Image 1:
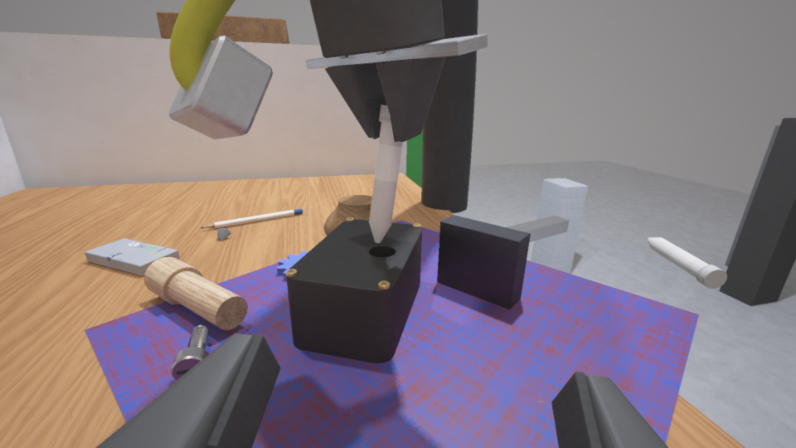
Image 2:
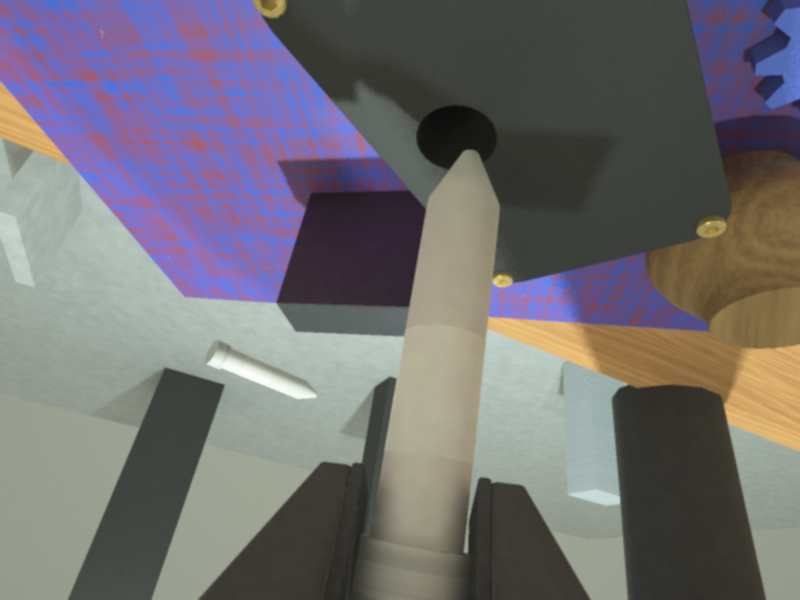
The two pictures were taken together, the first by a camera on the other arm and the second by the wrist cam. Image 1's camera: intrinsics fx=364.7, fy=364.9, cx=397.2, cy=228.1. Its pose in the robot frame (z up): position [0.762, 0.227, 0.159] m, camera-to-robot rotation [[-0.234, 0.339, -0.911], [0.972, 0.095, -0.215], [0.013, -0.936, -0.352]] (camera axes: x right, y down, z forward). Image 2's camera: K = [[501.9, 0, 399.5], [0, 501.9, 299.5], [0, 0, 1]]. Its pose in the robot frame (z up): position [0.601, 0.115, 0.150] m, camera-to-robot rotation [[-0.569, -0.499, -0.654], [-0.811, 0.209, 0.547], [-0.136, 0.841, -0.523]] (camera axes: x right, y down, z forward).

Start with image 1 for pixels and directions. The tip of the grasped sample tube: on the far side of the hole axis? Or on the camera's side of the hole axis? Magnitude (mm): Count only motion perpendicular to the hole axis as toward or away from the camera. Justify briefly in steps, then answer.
Image 1: tip at (377, 242), hole at (382, 251)
Image 2: tip at (470, 155), hole at (456, 139)
Let g be the gap along the axis, d the offset away from image 1's camera, and s the offset to the right in image 1
s ≈ -3.3 mm
In image 1 it looks 6.7 mm out along the axis: 0.91 g + 0.41 d = 6.7
In image 2 it looks 3.7 mm across the axis (right is positive): 0.78 d - 0.63 s = 3.7
Solving: g = 6.4 mm, d = 2.1 mm
=> 2.1 mm to the far side
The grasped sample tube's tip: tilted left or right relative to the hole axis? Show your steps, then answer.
Tip at (377, 242)
50 mm back along its center line: (386, 172)
If it were straight, that would be at (377, 172)
The difference has a component of 9.8 px right
At about 1.5 px/mm, that's 9.8 / 1.5 = 6.5 mm
Its back end leans asin(6.5 / 50) = 7° that way, so its tip points left
=> Left
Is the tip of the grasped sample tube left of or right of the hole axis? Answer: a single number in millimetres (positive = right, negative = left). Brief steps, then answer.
Tip at (377, 242), hole at (382, 251)
Gap along the axis ≈ 6.4 mm
Pushed straight in, it lands at (377, 250)
Its miss has a component of 4.7 px left
Scale that way ≈ 1.4 px/mm
Offset = 4.7 / 1.4 = 3.4 mm
=> -3.4
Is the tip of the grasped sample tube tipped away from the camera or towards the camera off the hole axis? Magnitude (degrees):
4 degrees towards
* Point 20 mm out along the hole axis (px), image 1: (382, 225)
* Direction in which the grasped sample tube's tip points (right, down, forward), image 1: [-0.14, 0.95, 0.28]
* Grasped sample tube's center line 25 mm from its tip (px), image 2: (457, 249)
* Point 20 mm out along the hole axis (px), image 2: (449, 201)
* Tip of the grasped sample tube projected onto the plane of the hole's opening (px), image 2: (472, 136)
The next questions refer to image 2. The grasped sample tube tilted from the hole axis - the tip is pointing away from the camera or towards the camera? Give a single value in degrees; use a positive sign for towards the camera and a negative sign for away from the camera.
8
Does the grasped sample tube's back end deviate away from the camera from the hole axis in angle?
Yes
